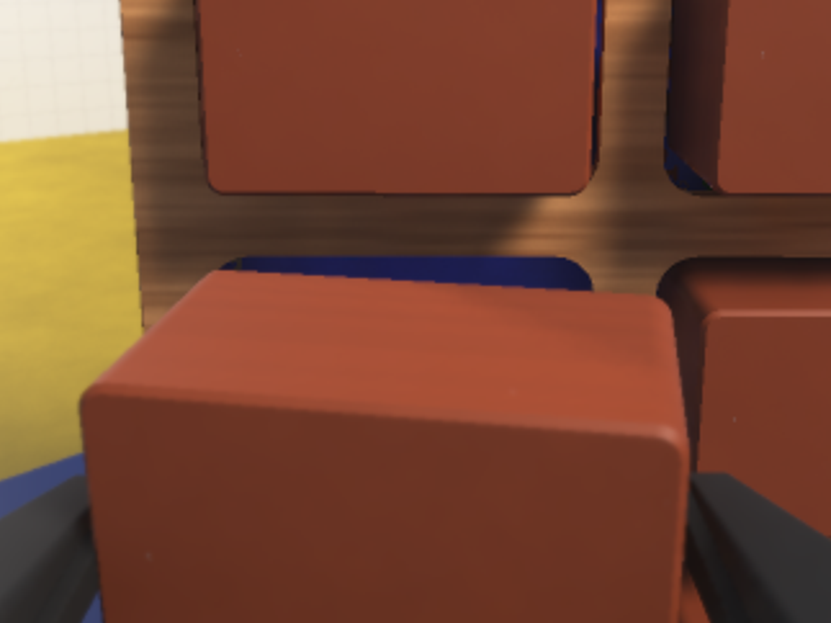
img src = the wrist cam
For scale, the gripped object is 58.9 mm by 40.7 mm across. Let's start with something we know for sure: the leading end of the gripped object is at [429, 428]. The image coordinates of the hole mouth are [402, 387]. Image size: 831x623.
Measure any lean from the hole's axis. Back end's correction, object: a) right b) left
a

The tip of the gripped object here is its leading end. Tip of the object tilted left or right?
Right

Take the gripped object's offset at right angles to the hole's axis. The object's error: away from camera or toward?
Toward the camera.

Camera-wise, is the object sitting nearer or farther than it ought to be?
nearer

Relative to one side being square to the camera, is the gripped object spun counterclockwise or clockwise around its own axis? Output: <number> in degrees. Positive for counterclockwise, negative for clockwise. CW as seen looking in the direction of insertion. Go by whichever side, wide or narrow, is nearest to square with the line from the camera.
17.2

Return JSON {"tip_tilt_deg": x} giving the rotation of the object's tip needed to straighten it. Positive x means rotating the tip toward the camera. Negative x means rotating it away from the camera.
{"tip_tilt_deg": -3.1}

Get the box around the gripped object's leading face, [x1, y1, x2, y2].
[206, 272, 666, 580]

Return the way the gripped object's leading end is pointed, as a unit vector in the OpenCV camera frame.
[0.15, -0.28, 0.95]

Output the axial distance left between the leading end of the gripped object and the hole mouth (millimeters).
48.3 mm

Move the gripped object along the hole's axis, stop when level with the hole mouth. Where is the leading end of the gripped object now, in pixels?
[431, 299]
